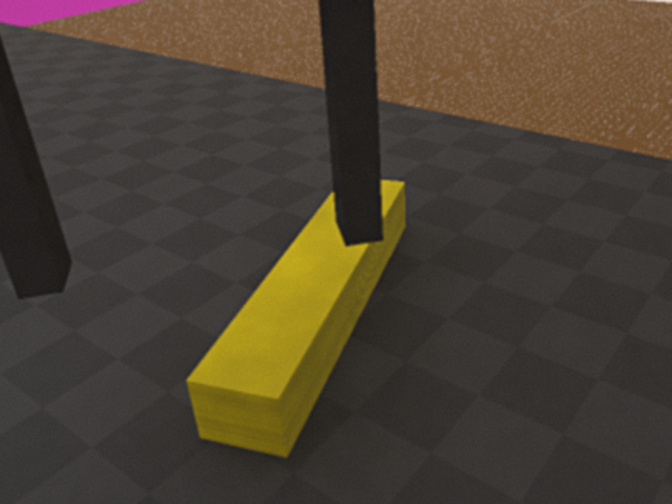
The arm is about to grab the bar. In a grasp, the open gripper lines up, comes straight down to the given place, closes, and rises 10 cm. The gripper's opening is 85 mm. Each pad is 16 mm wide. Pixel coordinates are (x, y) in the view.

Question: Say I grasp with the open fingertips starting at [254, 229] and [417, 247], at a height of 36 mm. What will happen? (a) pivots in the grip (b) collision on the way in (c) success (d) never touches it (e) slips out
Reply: d
